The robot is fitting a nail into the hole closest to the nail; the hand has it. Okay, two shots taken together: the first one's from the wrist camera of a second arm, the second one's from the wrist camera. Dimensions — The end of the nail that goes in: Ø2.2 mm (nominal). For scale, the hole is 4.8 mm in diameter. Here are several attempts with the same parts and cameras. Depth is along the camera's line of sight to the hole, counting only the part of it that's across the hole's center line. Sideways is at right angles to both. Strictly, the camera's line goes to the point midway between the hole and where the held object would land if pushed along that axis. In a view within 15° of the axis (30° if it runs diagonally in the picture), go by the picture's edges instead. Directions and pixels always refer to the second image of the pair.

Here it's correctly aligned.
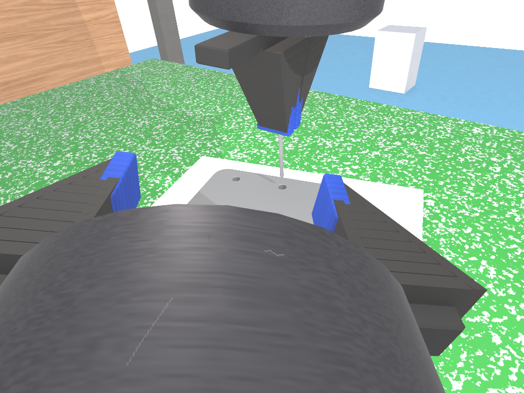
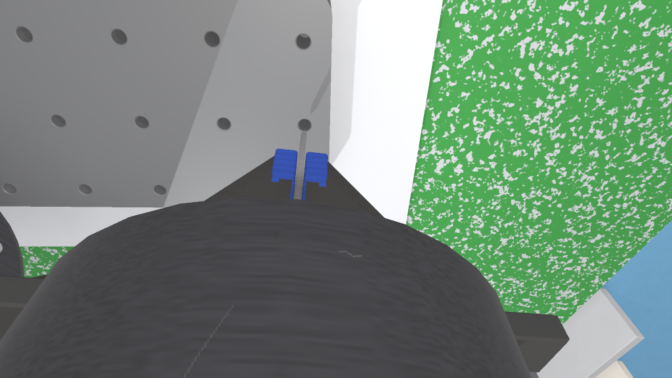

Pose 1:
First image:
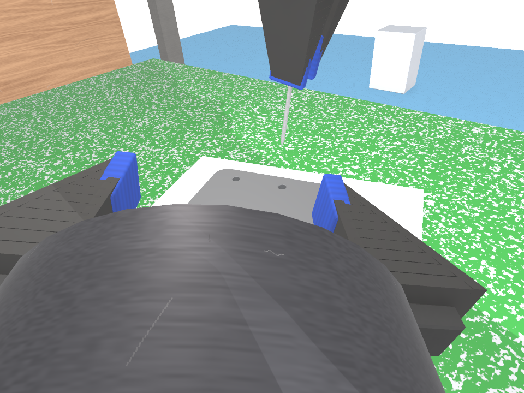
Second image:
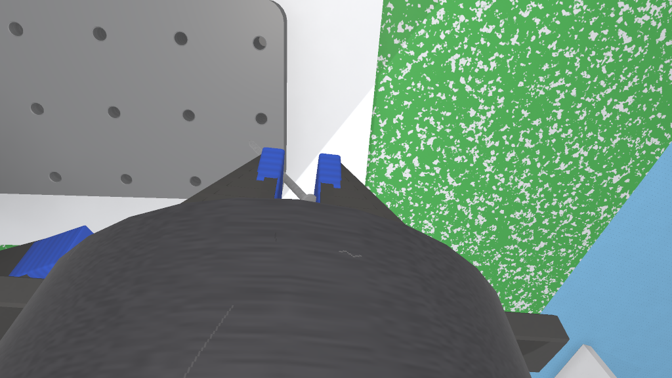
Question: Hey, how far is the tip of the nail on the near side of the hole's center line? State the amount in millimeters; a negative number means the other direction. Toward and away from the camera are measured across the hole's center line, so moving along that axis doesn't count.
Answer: -1.2

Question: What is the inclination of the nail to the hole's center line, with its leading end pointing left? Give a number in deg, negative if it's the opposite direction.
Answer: 24

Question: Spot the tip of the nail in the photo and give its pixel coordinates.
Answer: (249, 141)

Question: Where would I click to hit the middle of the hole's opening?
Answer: (261, 119)

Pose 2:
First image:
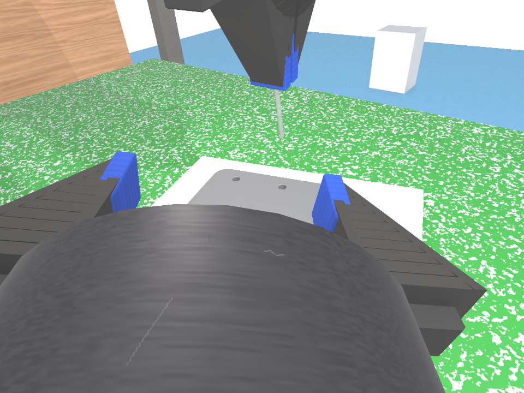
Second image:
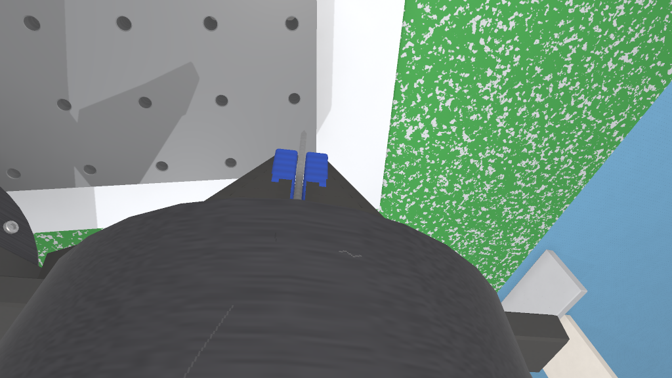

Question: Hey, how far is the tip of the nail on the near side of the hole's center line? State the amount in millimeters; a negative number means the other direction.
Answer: -0.7

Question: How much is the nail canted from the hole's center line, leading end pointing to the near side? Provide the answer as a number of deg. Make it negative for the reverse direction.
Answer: -3

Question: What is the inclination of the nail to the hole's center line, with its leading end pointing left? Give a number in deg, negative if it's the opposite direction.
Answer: -7

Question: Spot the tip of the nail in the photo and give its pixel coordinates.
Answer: (304, 130)

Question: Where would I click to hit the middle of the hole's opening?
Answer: (294, 98)

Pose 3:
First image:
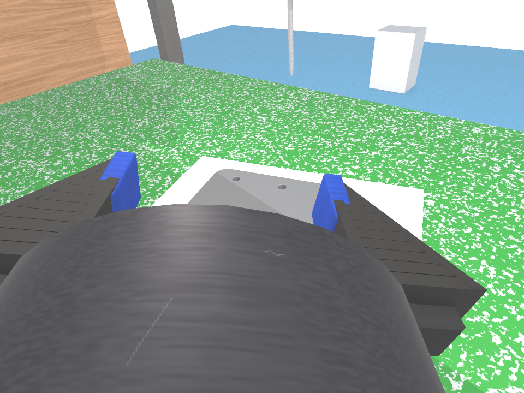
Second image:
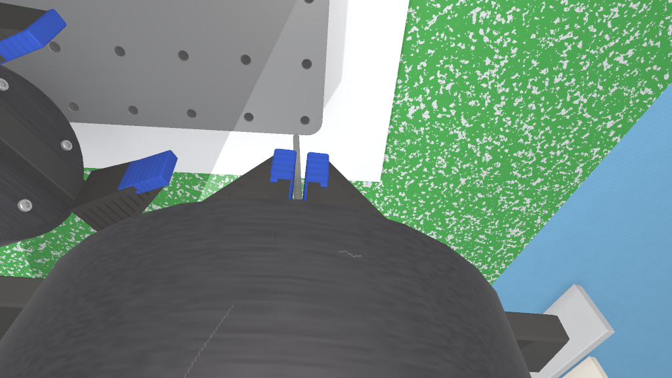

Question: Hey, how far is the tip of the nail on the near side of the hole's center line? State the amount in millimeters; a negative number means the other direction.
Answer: -7.0

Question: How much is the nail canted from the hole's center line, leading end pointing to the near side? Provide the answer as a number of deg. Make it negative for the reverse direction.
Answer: -2

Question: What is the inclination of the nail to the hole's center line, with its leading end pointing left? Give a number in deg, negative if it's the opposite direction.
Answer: 4

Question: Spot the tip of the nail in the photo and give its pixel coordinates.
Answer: (296, 133)

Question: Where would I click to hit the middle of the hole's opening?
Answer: (306, 64)

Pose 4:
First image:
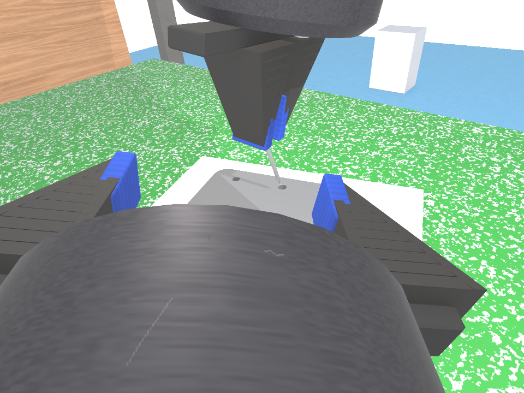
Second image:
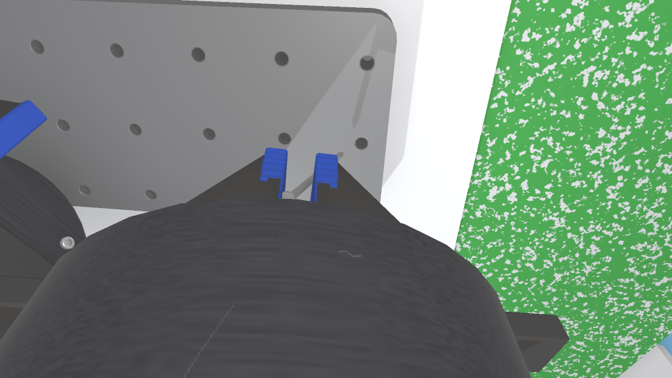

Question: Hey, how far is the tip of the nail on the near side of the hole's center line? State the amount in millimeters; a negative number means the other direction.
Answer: -1.4

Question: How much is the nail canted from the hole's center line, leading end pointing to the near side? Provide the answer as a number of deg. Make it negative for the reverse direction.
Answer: -8

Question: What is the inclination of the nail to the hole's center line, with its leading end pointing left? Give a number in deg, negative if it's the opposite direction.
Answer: -14

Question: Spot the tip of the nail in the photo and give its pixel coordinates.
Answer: (343, 152)

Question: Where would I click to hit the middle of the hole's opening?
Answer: (361, 143)

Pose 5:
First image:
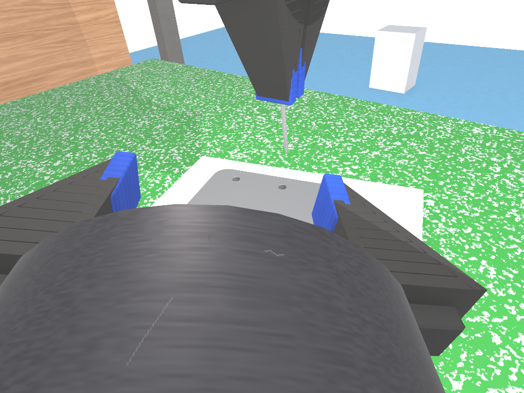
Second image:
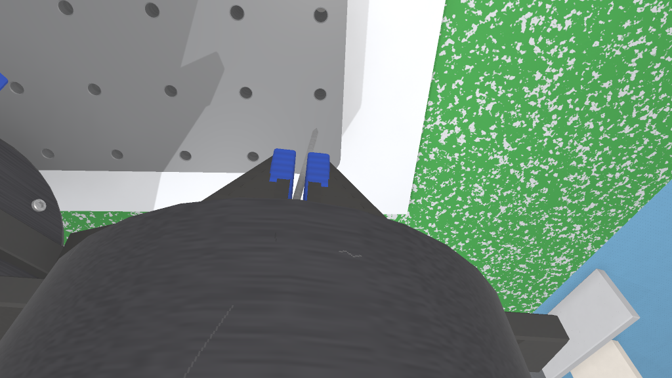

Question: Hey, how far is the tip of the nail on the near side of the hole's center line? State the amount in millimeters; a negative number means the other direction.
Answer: -3.6

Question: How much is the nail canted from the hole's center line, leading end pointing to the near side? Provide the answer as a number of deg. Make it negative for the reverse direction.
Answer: 0

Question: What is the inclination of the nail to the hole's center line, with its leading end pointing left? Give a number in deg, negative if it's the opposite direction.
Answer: -6

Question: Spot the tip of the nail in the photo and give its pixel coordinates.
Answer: (316, 128)

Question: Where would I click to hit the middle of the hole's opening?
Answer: (320, 94)
